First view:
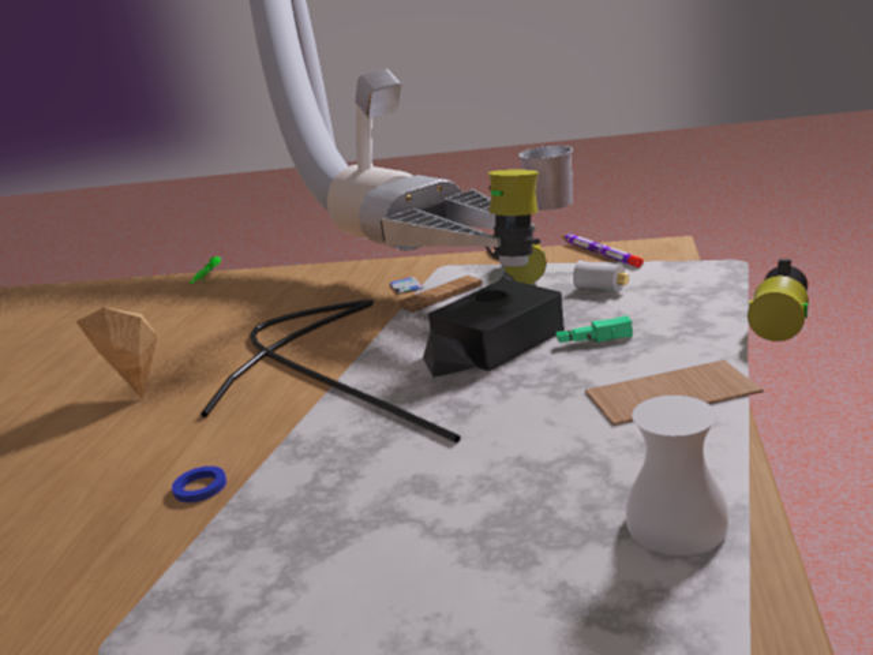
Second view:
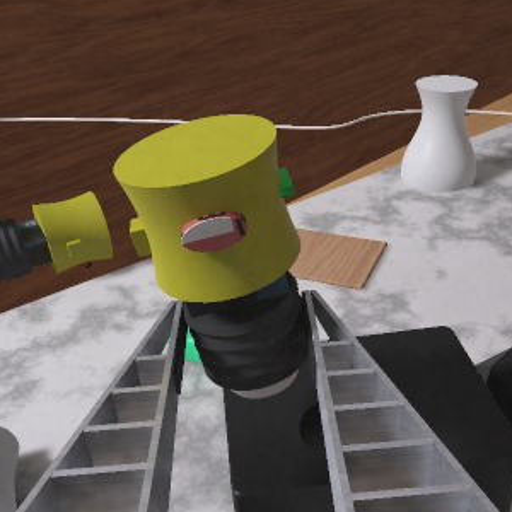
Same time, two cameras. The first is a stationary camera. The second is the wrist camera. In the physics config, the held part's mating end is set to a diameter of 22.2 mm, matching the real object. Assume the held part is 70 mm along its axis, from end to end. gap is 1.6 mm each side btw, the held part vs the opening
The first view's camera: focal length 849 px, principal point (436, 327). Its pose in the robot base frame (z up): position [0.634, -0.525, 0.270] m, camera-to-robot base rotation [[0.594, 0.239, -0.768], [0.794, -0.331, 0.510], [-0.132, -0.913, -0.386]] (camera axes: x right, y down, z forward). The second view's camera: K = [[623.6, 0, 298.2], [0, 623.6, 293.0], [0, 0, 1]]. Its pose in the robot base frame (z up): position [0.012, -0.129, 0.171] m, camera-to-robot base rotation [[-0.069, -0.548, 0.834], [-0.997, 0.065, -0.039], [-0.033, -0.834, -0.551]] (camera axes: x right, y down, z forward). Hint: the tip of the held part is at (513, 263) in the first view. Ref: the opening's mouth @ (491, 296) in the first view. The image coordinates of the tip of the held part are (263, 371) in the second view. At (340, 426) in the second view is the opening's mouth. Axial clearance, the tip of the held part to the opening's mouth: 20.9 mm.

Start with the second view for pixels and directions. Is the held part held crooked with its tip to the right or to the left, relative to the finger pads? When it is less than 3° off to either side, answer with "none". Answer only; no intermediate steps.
Right

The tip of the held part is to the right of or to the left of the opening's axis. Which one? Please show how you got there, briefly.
Tip at (263, 371), opening at (340, 426)
Gap along the axis ≈ 20.9 mm
Pushed straight in, it lands at (267, 423)
Its miss has a component of 73.0 px to the left
Scale that way ≈ 3.26 px/mm
Offset = 73.0 / 3.26 = 22.4 mm
Answer: Left

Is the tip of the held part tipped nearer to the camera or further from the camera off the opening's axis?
Further

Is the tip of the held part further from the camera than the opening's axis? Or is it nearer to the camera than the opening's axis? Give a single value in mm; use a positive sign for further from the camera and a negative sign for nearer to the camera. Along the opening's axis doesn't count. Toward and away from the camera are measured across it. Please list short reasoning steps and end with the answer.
The second view: tip at (263, 371), opening at (340, 426)
The first view: tip at (513, 263), opening at (491, 296)
Let g be the gap along the axis, d the offset away from the second view's camera, and s the offset to the right in the second view
s ≈ -22.4 mm
In the second view it looks 15.1 mm out along the axis: 0.7 g + 0.71 d + 0.06 s = 15.1
In the first view it looks 23.4 mm out along the axis: 0.93 g - 0.29 d - 0.21 s = 23.4
Solving: g = 20.9 mm, d = 2.6 mm
Answer: 2.6
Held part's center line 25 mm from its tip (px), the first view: (513, 231)
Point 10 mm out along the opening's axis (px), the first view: (490, 284)
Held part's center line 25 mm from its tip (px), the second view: (242, 304)
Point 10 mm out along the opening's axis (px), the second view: (340, 402)
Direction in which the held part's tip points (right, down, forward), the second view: [0.19, 0.80, 0.58]
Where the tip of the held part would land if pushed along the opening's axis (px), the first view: (515, 288)

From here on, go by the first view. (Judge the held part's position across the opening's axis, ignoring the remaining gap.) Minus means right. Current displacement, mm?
-19.6 mm

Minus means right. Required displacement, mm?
19.6 mm
